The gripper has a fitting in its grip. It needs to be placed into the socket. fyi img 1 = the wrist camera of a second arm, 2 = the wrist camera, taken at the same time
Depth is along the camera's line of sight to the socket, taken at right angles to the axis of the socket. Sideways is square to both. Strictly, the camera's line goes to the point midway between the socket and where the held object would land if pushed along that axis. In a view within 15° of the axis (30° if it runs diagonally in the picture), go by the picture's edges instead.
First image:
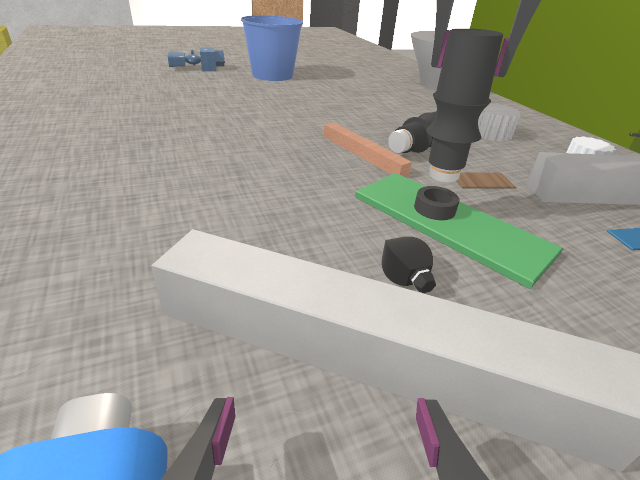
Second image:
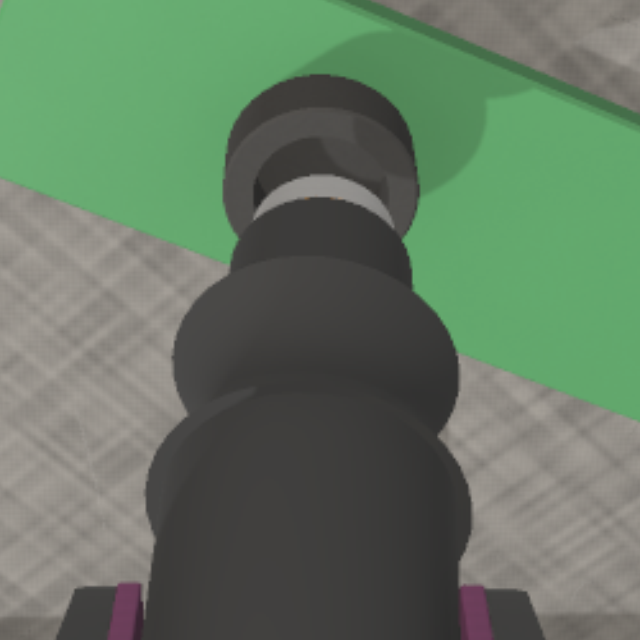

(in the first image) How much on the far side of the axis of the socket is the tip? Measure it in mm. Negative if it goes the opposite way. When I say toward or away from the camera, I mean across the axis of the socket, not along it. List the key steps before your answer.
The first image: tip at (443, 175), socket at (438, 195)
The second image: tip at (322, 234), socket at (320, 196)
Let g be the gap along the axis, d the offset away from the first image's camera, and s the offset to the right in the first image
s ≈ 0.1 mm
In the first image it looks 11.3 mm out along the axis: 0.89 g + 0.46 d = 11.3
In the second image it looks 4.3 mm out along the axis: 0.52 g - 0.85 d + 0.02 s = 4.3
Solving: g = 11.6 mm, d = 2.1 mm
So: 2.1

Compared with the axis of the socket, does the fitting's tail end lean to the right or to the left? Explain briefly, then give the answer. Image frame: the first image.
Tip at (443, 175)
50 mm back along its center line: (464, 82)
If it were straight, that would be at (469, 83)
The difference has a component of 4.6 px to the left
At about 2.14 px/mm, that's 4.6 / 2.14 = 2.1 mm
Its tail end leans asin(2.1 / 50) = 2° that way, so its tip points to the right
So: Left

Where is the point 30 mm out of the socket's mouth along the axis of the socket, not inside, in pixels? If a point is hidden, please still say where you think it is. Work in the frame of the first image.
(451, 146)

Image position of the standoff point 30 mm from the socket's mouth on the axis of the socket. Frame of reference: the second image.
(324, 350)

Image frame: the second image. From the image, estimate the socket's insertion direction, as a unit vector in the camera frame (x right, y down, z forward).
[0.01, -0.42, 0.91]

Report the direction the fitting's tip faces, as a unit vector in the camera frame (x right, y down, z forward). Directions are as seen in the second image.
[0.06, -0.42, 0.91]

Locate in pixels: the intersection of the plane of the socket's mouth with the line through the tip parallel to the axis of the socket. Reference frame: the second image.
(321, 181)

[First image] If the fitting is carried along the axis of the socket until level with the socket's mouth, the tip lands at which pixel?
(438, 194)

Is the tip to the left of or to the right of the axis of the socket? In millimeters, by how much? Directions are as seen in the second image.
0.1 mm right

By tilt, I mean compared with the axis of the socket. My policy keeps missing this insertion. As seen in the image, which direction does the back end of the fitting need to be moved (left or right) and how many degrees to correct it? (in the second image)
Right, 2 degrees

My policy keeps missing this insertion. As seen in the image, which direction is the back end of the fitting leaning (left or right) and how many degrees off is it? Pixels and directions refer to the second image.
Left, 2 degrees
